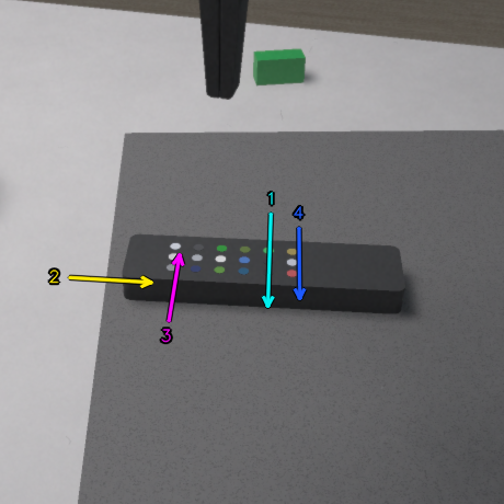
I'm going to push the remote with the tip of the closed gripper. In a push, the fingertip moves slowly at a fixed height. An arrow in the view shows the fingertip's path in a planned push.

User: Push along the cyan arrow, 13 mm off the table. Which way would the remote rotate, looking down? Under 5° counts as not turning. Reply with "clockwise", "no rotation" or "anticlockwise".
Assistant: clockwise
